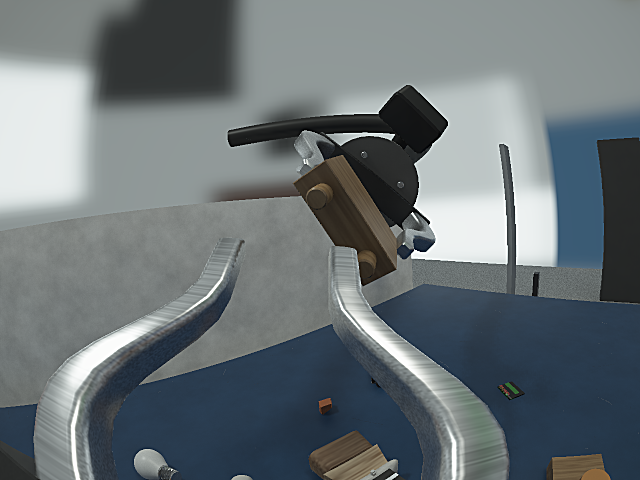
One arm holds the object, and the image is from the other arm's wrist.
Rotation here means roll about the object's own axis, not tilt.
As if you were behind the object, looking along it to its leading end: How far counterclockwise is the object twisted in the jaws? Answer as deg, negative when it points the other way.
18
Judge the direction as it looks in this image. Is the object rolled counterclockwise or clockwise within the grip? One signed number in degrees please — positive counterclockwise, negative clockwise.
-18
